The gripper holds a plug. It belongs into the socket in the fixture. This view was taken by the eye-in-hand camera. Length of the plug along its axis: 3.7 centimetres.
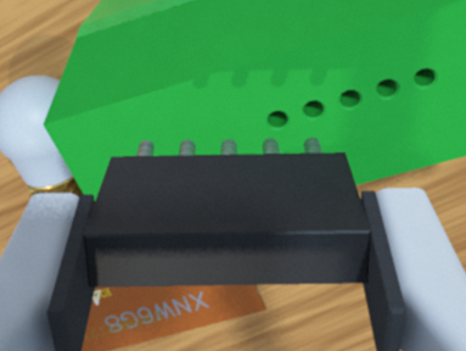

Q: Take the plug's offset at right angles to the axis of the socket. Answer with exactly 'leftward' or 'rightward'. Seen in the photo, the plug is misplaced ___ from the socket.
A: leftward
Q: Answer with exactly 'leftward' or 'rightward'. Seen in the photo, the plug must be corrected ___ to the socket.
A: rightward
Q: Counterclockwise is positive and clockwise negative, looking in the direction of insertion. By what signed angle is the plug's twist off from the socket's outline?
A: -18°
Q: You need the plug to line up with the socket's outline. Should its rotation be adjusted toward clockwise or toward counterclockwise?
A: It should be adjusted toward counterclockwise.
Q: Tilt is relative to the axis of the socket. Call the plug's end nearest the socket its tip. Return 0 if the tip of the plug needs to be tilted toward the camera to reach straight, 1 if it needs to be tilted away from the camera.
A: 0
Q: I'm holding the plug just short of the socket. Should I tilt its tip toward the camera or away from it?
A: Toward the camera.
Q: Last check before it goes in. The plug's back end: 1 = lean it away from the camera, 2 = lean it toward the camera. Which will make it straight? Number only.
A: 1
